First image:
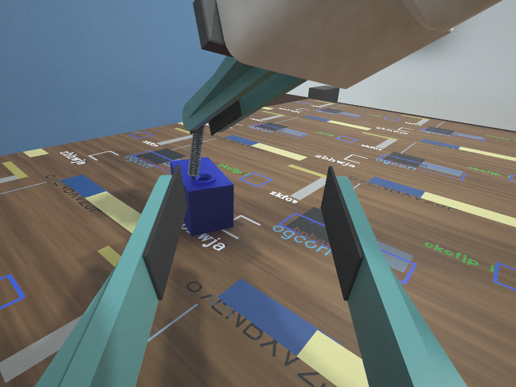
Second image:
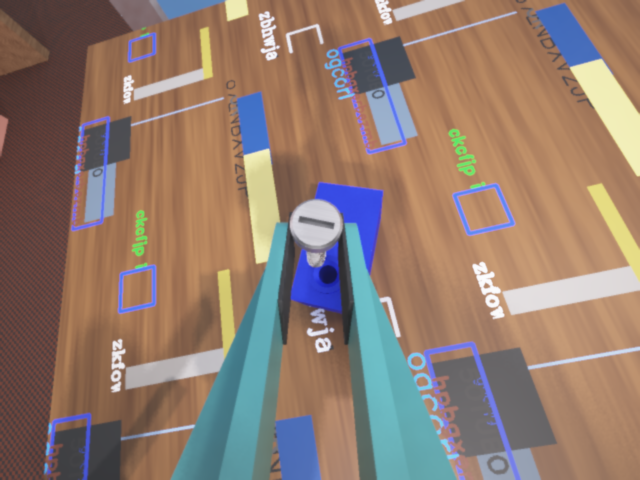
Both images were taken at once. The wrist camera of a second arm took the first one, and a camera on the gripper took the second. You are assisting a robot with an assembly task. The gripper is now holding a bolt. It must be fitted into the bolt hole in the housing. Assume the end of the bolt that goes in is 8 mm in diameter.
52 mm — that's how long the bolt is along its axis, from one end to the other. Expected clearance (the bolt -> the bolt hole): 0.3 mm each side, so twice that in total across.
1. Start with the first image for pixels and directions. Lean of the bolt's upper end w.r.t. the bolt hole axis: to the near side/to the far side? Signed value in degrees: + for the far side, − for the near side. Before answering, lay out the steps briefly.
If it were straight, the bolt would be seen about 67° from end-on
It's seen about 70° from end-on
Its upper end leans 70 - 67 = 3° to the far side, so its lower end points to the near side
So: +3
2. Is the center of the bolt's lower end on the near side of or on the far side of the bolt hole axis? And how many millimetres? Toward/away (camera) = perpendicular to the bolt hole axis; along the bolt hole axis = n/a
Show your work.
The first image: lower end at (192, 174), bolt hole at (203, 177)
The second image: lower end at (316, 259), bolt hole at (327, 273)
Let g be the gap along the axis, d the offset away from the first image's camera, and s the offset to the right in the first image
s ≈ -7.5 mm
In the first image it looks 2.1 mm out along the axis: 0.92 g + 0.4 d + 0.01 s = 2.1
In the second image it looks 0.0 mm across the axis (right is positive): 0.91 d + 0.42 s = 0.0
Solving: g = 0.9 mm, d = 3.5 mm
So: Far side, 3.5 mm
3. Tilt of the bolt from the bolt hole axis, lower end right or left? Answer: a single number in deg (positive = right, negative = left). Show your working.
Lower end at (192, 174)
30 mm back along its center line: (198, 133)
If it were straight, that would be at (190, 133)
The difference has a component of 7.8 px right
At about 1.51 px/mm, that's 7.8 / 1.51 = 5.2 mm
Its upper end leans asin(5.2 / 30) = 10° that way, so its lower end points left
So: -10
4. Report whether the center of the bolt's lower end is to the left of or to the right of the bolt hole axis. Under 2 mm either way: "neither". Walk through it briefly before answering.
Lower end at (192, 174), bolt hole at (203, 177)
Gap along the axis ≈ 0.8 mm
Pushed straight in, it lands at (192, 175)
Its miss has a component of 10.6 px left
Scale that way ≈ 1.42 px/mm
Offset = 10.6 / 1.42 = 7.5 mm
So: Left
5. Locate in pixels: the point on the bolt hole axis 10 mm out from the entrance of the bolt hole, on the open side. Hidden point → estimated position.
(203, 164)
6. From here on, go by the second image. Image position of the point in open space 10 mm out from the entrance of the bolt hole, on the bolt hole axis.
(323, 269)
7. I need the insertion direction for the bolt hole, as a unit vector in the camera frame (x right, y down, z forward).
[0.17, 0.29, 0.94]
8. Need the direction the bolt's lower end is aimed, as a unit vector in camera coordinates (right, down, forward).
[-0.01, 0.27, 0.96]
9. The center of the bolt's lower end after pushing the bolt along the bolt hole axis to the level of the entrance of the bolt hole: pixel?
(316, 259)
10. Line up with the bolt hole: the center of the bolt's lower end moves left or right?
Right
